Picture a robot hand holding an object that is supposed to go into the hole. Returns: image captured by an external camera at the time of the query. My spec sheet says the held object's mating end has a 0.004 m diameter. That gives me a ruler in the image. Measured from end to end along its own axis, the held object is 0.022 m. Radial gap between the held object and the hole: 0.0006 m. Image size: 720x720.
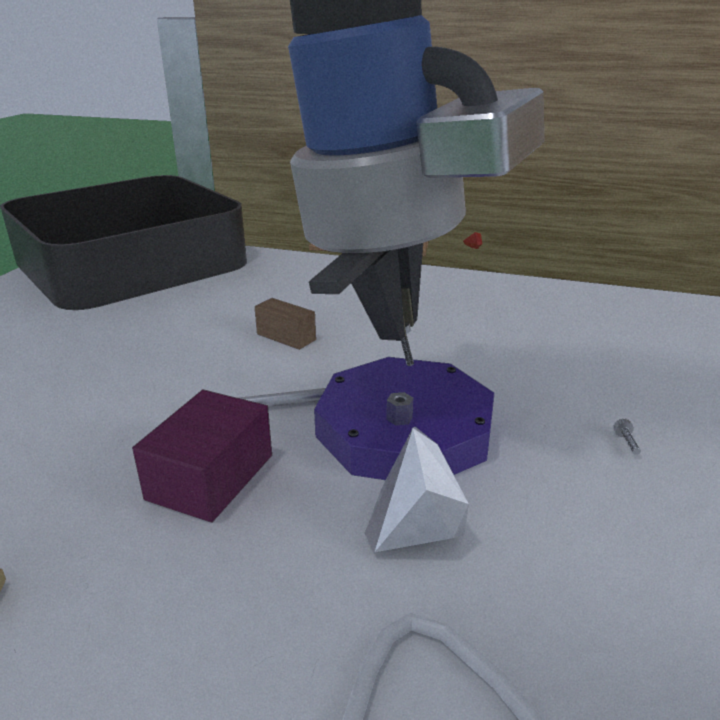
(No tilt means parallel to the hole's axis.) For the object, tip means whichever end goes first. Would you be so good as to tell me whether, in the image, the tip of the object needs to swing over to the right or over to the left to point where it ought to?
It needs to swing 15° over to the left.

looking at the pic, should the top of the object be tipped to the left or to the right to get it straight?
right

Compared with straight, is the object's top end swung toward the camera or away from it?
The top end is swung away from the camera.

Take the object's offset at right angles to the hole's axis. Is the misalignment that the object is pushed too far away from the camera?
Yes

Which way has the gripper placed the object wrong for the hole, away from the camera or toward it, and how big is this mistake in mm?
Away from the camera, 25.1 mm.

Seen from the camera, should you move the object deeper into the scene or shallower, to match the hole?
Shallower

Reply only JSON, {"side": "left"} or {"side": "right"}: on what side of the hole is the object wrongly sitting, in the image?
{"side": "right"}
